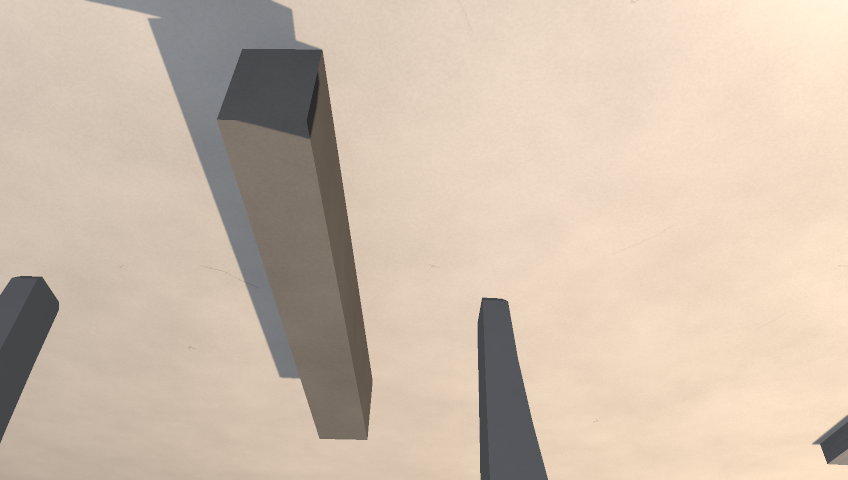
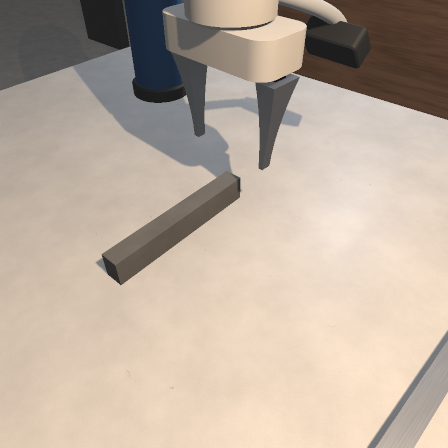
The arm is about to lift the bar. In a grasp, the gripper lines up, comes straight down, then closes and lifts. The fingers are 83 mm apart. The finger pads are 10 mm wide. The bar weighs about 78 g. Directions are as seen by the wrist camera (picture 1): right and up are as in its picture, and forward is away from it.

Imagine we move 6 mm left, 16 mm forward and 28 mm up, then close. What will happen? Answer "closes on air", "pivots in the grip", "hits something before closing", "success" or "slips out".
closes on air

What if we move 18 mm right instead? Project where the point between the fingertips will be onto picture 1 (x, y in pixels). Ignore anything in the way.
[361, 299]

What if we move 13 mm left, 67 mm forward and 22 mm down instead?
[275, 353]
